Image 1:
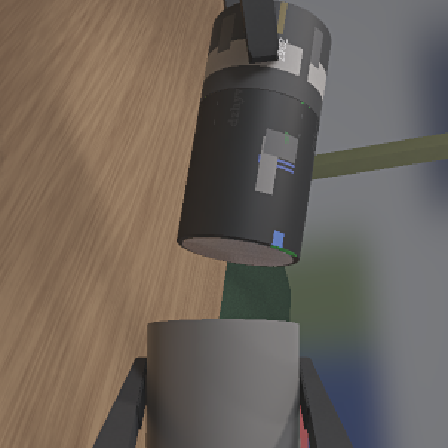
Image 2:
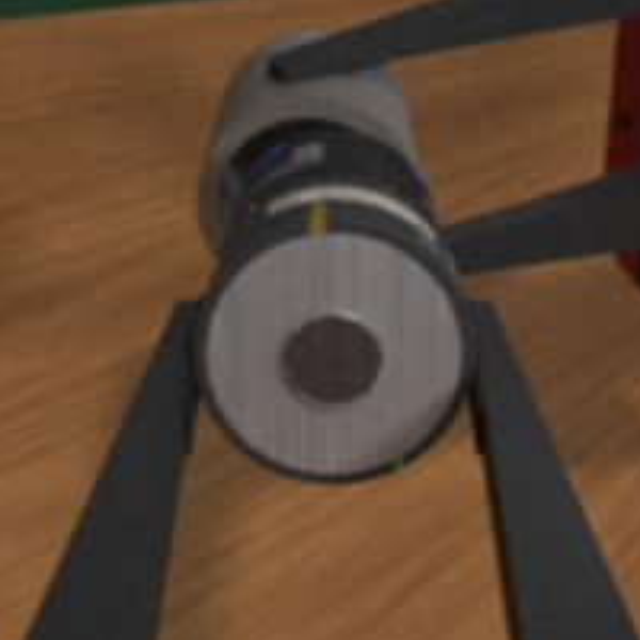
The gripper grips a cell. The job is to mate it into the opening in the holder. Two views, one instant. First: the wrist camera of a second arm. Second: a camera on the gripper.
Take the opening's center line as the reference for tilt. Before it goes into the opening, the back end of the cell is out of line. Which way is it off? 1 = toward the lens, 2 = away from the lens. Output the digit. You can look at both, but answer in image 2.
1

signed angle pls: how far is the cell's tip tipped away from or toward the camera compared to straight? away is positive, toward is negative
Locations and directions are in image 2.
+9°

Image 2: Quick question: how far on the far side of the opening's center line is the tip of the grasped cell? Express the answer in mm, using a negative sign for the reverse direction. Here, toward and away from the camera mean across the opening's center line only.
-4.0

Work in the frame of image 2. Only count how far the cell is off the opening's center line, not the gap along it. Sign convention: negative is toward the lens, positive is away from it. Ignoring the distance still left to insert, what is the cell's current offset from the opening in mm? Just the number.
-4.0

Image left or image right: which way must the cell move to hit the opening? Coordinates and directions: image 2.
Image left

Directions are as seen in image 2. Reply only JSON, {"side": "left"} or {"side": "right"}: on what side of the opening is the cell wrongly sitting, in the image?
{"side": "right"}

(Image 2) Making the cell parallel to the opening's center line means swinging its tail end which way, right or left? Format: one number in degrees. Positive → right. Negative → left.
0
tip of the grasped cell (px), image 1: [237, 252]
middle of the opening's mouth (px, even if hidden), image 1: [222, 325]
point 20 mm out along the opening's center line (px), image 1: [222, 252]
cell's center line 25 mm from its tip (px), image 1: [251, 162]
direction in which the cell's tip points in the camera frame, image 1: [-0.16, 0.98, -0.09]
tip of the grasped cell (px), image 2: [334, 227]
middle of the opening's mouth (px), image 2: [309, 205]
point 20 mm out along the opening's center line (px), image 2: [306, 251]
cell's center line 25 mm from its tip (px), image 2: [334, 269]
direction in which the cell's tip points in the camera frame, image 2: [-0.01, -0.23, 0.97]
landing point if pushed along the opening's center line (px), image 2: [334, 185]
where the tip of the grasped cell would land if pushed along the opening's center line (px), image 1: [237, 323]

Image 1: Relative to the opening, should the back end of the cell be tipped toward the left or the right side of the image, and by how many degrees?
Toward the left side, 9 degrees

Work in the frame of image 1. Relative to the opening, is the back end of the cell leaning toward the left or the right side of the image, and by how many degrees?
Toward the right side, 9 degrees
